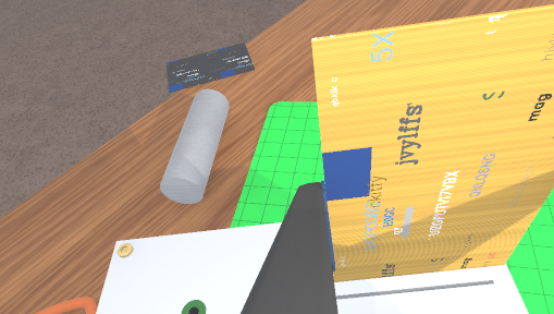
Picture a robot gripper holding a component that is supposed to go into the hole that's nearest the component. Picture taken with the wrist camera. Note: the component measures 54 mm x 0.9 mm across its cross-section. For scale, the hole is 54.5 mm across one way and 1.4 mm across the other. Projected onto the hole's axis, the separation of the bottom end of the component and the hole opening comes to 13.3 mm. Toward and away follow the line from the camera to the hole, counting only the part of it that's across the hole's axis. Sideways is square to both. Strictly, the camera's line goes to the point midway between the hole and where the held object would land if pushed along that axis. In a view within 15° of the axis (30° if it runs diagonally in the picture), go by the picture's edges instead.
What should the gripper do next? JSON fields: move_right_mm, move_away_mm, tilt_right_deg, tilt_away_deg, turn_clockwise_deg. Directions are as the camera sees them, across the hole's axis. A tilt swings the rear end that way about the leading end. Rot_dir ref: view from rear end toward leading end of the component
{"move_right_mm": 0.2, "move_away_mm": 0.1, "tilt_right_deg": 0, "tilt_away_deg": 0, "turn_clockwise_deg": 0}

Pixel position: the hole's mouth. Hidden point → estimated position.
[413, 289]

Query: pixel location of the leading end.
[417, 272]

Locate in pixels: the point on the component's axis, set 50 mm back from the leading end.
[446, 170]

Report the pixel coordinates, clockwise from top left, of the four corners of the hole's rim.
[338, 295], [489, 280], [491, 284], [338, 299]

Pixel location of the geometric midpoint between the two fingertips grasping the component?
[438, 171]

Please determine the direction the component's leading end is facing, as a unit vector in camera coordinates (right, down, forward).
[0.12, 0.64, 0.76]

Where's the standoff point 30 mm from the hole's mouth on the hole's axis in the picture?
[425, 246]

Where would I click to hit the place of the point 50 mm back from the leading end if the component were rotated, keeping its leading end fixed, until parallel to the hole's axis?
[446, 170]

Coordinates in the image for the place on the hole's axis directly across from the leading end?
[418, 272]

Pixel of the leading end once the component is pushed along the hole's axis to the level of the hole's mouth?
[413, 290]
